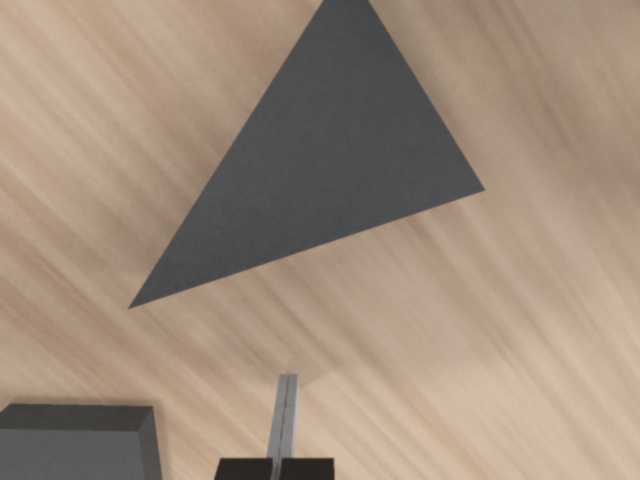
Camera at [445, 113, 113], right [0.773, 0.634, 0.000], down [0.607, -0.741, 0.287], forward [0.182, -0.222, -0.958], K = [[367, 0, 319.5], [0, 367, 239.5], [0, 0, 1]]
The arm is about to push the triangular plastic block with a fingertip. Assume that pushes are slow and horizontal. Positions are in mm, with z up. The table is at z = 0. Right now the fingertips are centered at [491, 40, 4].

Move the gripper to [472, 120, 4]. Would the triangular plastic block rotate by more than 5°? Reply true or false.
true

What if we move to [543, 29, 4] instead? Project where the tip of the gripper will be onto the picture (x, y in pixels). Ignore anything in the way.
[379, 476]
